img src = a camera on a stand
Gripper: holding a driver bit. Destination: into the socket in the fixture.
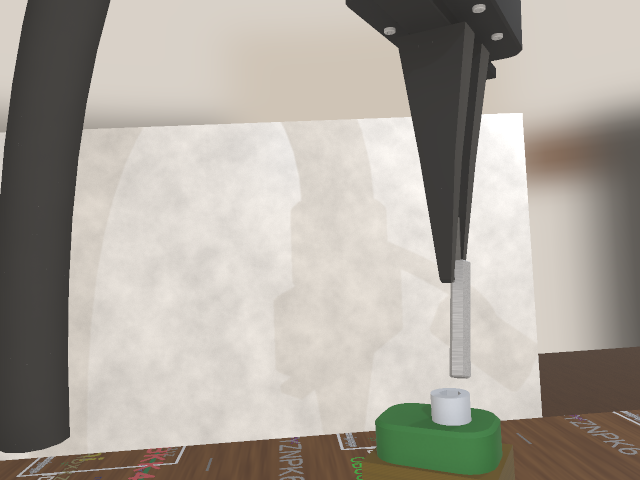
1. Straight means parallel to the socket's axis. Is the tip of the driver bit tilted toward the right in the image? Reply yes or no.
no

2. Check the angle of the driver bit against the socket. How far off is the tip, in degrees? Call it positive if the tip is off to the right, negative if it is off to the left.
-4°

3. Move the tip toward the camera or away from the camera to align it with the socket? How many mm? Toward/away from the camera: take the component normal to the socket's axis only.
Toward, 2.7 mm

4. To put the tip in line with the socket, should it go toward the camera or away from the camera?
Toward

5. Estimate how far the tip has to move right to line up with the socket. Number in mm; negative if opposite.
-4.4

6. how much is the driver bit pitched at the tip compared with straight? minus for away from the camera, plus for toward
+20°

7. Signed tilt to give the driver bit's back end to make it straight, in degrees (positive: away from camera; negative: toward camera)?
-20°
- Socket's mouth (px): (449, 393)
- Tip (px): (460, 377)
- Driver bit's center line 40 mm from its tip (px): (460, 282)
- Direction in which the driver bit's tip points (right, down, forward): [-0.09, 0.94, -0.34]
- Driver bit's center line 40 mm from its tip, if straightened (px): (453, 279)
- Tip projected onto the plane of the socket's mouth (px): (460, 391)
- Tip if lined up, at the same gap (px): (449, 379)
